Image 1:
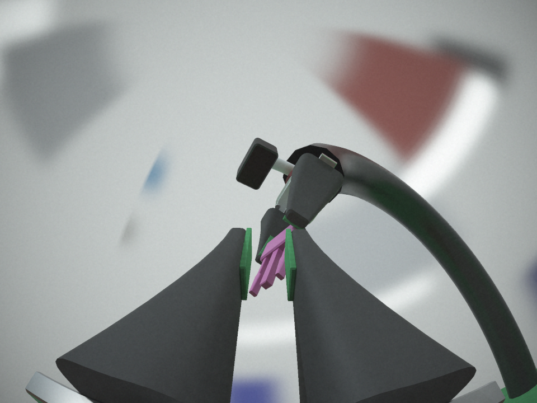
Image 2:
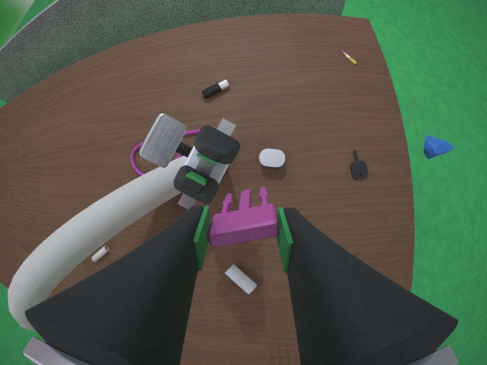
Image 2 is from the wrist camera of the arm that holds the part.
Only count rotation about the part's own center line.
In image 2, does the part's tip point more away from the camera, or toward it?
Away
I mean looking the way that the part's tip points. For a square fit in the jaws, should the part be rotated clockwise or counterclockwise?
Clockwise
